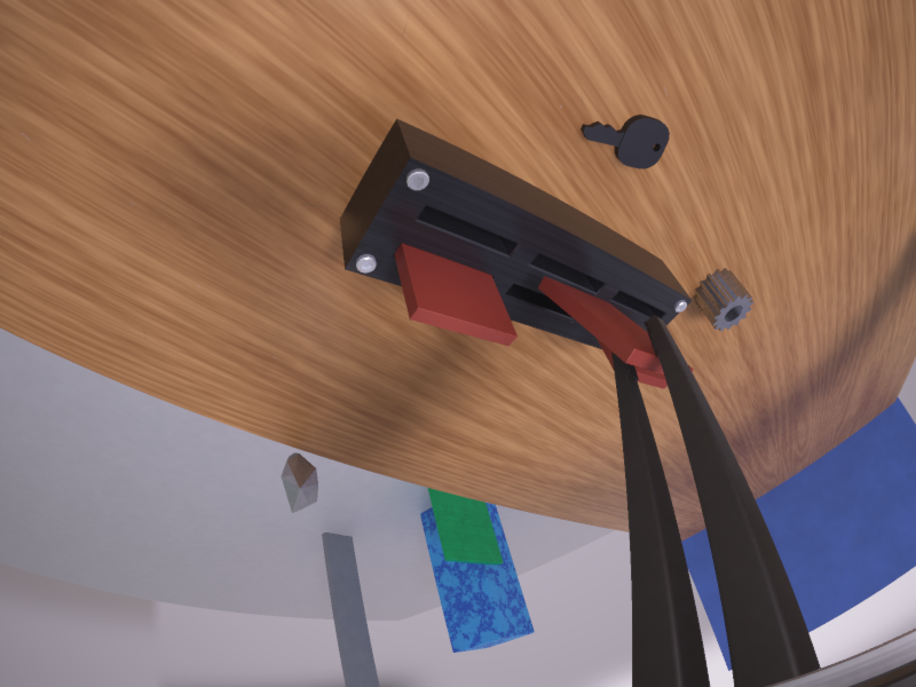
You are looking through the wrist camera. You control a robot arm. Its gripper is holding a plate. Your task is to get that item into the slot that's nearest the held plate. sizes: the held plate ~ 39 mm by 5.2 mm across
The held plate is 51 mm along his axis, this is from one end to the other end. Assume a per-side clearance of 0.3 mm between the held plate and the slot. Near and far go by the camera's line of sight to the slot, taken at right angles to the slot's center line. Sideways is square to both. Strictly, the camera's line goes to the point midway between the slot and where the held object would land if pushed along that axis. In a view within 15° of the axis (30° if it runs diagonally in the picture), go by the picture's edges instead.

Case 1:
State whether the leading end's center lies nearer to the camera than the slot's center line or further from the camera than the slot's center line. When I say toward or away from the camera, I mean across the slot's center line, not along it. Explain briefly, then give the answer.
Leading end at x=575, y=295, slot at x=570, y=275
Gap along the axis ≈ 9.0 mm
Pushed straight in, it lands at x=567, y=280
Its miss has a component of 3.1 px further from the camera
Scale that way ≈ 1.63 px/mm
Offset = 3.1 / 1.63 = 1.9 mm
So: further

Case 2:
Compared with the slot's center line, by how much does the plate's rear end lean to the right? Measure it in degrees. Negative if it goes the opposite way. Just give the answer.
+16

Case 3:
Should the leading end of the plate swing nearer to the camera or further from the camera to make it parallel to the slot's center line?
nearer

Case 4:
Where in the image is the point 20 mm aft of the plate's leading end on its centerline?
x=606, y=320

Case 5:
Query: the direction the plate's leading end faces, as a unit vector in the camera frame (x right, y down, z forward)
[-0.40, -0.51, 0.76]

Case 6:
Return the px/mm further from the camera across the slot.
1.6
